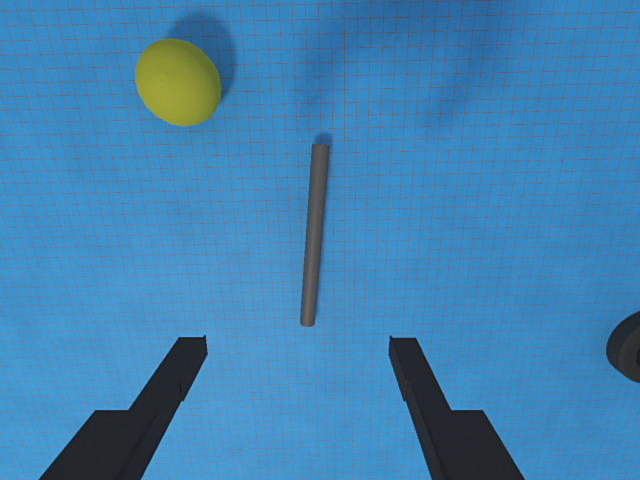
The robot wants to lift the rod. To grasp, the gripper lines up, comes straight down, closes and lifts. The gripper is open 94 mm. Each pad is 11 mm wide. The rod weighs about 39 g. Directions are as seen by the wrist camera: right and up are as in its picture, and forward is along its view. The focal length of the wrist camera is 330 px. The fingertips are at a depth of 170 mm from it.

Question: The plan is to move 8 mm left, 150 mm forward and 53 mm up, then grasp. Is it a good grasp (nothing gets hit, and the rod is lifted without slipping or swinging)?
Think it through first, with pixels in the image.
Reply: Open fingertips: (252, 240) and (348, 241)
Their height above the table: 24 mm
Way in: clear.
Between the pads: nothing. They close 7 mm short of it.
Answer: No.

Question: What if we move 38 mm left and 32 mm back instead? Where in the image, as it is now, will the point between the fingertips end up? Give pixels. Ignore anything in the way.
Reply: (203, 369)

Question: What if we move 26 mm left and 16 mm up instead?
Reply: (248, 314)

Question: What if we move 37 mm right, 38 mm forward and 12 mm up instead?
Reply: (360, 307)

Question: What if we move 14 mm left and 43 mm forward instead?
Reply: (280, 323)

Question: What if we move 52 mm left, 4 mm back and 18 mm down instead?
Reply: (194, 383)

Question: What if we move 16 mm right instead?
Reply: (329, 344)

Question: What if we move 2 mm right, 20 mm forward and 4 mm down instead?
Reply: (304, 340)

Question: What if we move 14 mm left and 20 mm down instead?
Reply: (270, 383)
